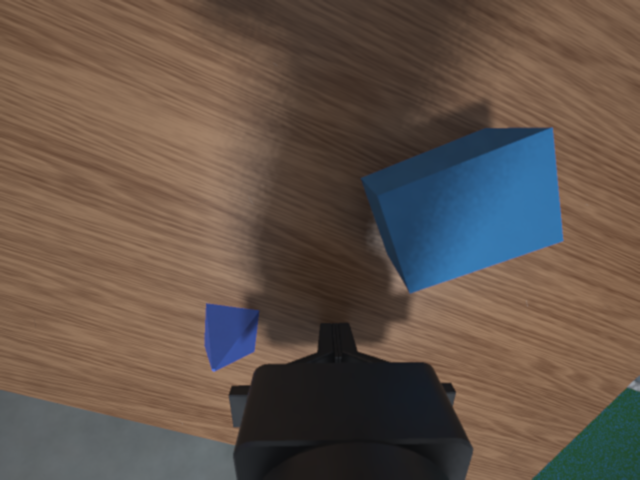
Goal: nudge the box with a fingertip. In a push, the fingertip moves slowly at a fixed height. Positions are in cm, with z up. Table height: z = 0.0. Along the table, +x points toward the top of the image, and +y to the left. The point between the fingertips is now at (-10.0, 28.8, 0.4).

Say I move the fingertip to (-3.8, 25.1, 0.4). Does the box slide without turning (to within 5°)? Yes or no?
Yes
